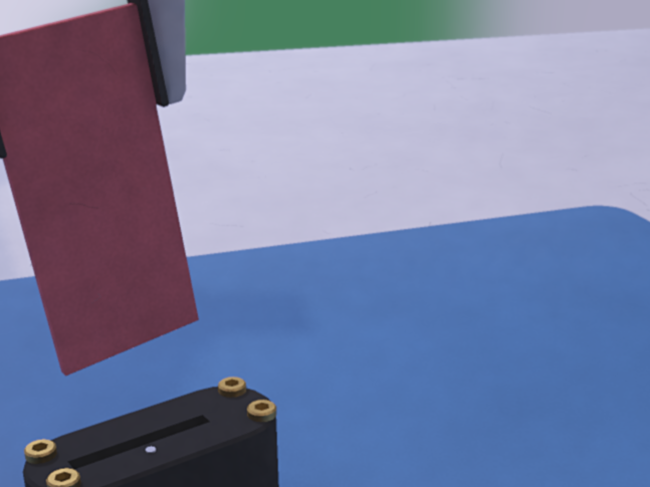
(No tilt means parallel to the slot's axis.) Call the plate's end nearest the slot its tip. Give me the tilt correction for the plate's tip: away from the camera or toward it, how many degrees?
Toward the camera, 3°
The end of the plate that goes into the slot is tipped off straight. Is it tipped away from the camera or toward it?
away
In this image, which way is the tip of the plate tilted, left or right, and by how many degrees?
Right, 7 degrees
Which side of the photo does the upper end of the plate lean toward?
The left.
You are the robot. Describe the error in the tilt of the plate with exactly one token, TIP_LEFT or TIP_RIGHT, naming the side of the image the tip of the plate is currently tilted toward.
TIP_RIGHT
